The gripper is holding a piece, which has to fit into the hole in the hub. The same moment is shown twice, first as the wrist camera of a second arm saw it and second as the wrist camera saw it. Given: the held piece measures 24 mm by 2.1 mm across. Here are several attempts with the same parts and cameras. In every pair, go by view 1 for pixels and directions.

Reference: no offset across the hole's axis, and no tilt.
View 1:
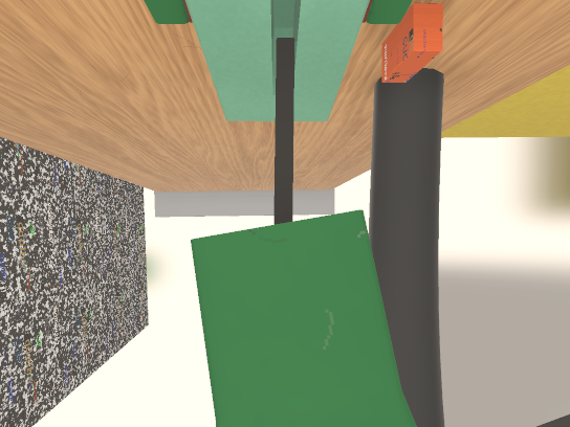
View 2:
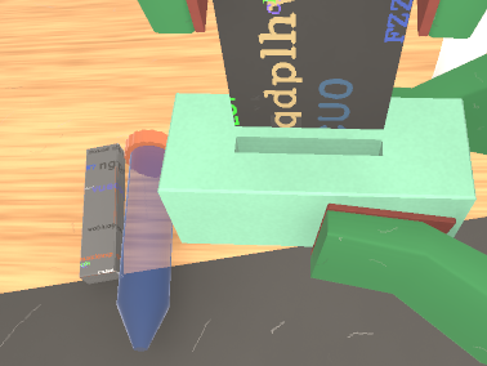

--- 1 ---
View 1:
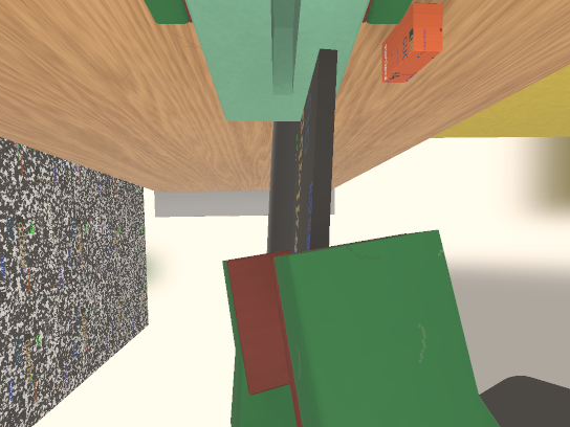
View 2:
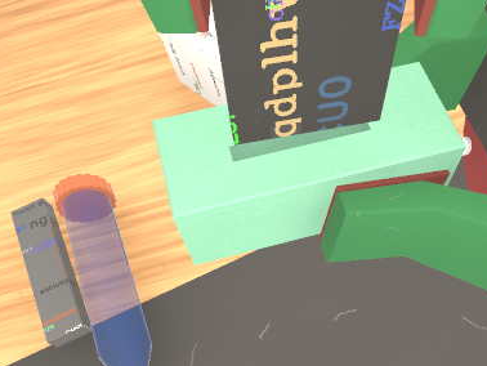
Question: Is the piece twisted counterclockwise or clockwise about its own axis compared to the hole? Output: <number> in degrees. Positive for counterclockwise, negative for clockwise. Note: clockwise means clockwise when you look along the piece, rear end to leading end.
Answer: -3
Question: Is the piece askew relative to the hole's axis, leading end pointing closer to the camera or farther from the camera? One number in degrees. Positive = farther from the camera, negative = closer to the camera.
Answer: 2

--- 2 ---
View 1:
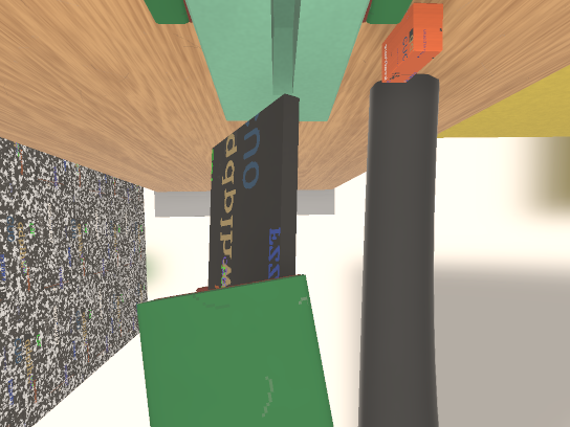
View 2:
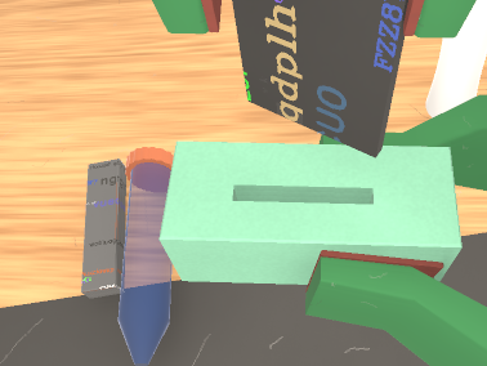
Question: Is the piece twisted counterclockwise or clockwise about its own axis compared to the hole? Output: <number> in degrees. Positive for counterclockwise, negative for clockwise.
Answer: -30
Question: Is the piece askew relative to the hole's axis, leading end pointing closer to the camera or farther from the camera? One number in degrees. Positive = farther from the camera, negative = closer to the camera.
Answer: -1
